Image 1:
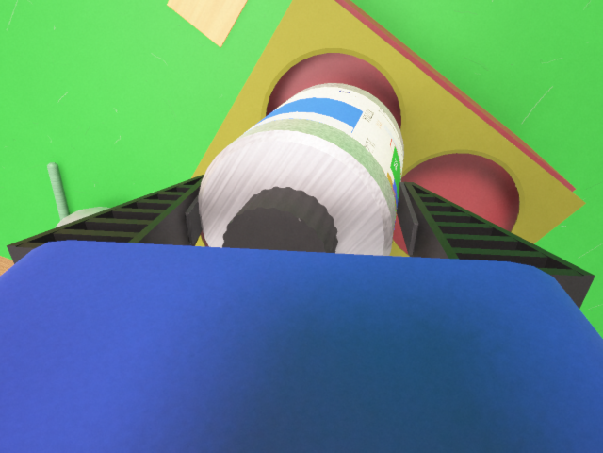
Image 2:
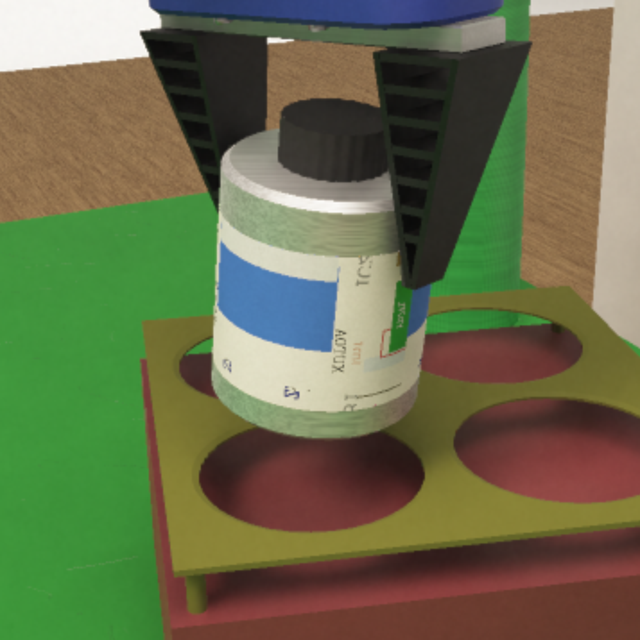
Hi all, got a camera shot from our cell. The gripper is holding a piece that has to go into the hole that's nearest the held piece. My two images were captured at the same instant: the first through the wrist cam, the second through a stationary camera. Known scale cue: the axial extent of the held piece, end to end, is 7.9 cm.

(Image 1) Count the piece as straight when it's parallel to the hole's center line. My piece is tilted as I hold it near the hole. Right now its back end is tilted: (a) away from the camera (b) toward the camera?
a
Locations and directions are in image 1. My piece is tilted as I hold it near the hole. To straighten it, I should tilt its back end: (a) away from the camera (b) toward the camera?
b
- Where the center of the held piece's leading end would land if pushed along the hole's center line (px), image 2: (315, 458)
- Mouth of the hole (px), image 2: (311, 468)
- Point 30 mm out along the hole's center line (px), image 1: (325, 148)
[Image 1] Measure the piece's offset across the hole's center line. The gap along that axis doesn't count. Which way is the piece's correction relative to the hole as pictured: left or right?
Left
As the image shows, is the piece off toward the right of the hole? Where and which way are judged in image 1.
Yes
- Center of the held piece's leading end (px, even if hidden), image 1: (334, 153)
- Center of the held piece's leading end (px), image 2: (313, 387)
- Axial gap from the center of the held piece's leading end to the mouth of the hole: 22.3 mm
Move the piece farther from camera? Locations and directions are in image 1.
No
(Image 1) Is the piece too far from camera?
Yes
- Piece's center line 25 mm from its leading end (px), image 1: (321, 175)
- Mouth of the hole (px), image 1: (331, 127)
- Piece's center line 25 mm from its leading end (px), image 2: (320, 307)
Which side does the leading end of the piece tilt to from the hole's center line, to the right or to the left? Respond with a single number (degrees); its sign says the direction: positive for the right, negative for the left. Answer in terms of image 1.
7
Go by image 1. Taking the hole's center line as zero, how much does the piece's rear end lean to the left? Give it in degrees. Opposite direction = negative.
7
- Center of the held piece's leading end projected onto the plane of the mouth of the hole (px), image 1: (337, 136)
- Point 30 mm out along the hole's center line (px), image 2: (309, 370)
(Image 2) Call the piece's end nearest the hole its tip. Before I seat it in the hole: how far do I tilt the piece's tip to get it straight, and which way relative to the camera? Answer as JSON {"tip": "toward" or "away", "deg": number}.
{"tip": "toward", "deg": 5}
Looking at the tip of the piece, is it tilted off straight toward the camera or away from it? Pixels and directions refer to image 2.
Away
